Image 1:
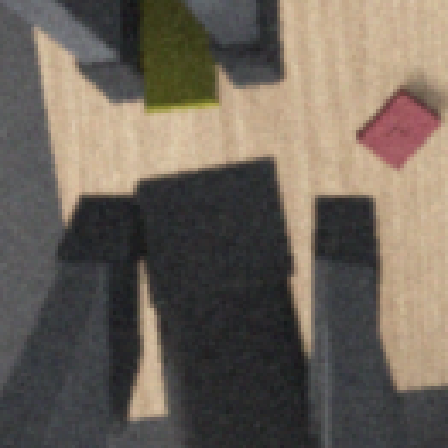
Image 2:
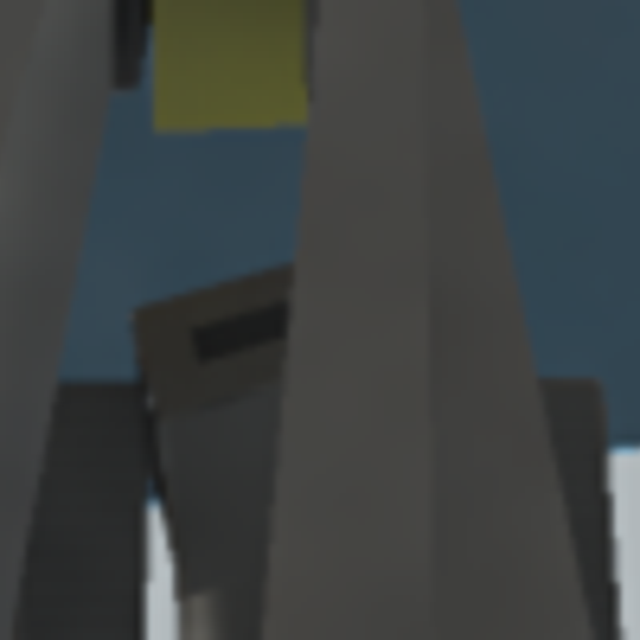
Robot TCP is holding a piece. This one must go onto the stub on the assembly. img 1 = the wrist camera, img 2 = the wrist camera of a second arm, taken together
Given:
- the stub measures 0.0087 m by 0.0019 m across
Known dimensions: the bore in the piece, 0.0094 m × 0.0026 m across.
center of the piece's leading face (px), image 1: (202, 173)
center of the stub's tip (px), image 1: (182, 108)
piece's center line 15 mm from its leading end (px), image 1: (225, 311)
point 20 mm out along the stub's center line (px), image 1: (188, 280)
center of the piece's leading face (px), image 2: (276, 321)
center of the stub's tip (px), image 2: (229, 119)
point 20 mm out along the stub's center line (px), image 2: (226, 432)
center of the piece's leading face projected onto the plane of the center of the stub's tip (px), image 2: (278, 166)
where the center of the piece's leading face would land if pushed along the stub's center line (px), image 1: (199, 91)

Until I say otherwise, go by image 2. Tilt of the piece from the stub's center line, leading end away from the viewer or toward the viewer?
toward

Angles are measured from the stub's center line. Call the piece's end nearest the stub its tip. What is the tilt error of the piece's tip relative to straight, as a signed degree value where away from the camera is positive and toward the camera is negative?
-9°

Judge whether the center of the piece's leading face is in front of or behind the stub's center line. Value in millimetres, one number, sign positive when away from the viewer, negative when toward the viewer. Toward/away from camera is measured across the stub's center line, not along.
-4.8

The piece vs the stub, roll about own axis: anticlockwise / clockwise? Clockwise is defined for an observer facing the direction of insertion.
clockwise

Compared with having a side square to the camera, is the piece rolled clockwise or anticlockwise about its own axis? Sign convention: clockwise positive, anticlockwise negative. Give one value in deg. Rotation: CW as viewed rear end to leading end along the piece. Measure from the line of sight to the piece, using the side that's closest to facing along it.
+8

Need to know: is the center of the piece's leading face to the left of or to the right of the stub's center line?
right

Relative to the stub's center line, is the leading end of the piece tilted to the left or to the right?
left

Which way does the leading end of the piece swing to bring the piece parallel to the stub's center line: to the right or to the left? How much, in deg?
6° right

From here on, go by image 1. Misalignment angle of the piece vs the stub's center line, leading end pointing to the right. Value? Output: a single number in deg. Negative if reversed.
-7

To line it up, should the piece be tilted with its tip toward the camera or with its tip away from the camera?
Tilt it 8° with its tip away from the camera.

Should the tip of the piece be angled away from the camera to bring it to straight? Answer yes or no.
yes

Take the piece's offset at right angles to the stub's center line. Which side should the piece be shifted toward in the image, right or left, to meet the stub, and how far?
Left, 2.1 mm

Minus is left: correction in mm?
-2.1 mm
